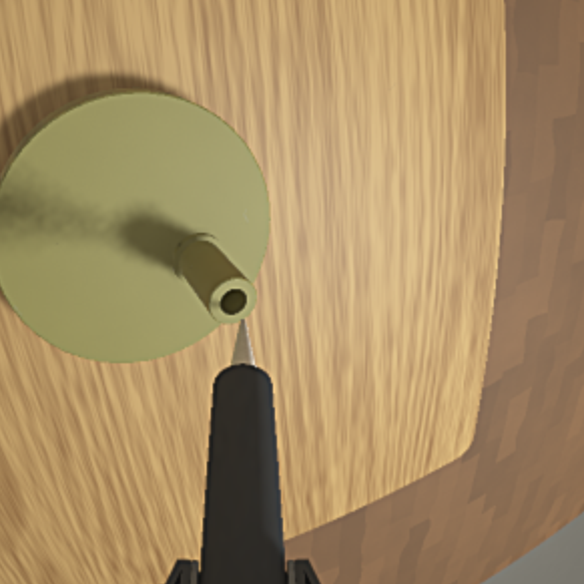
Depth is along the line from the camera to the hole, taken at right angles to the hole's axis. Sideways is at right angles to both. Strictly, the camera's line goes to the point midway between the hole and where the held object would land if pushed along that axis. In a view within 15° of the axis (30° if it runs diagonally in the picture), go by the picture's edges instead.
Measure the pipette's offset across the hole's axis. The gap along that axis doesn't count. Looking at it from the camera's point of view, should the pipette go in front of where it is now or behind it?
front
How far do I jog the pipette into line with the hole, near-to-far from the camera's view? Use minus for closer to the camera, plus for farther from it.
-2.7 mm
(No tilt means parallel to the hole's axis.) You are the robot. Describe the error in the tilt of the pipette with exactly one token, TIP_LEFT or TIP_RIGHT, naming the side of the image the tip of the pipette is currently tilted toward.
TIP_RIGHT
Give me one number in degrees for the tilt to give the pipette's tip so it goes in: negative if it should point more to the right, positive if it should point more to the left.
+19°
